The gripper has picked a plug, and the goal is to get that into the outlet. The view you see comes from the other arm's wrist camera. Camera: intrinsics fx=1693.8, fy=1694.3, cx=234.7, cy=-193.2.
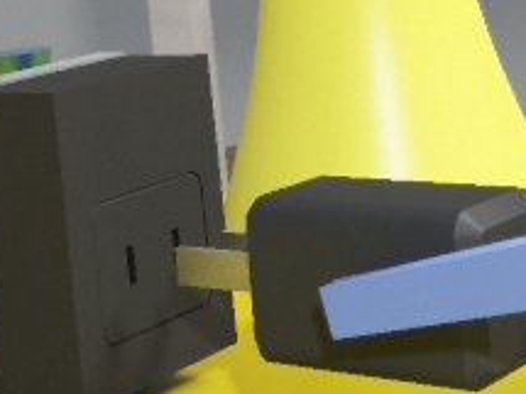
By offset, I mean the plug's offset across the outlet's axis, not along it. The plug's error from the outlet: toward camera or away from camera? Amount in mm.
Away from camera, 1.2 mm.
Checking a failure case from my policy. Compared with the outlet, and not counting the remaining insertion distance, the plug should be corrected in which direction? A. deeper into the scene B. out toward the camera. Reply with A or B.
B
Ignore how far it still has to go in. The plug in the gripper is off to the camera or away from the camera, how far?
Away from the camera, 1.2 mm.
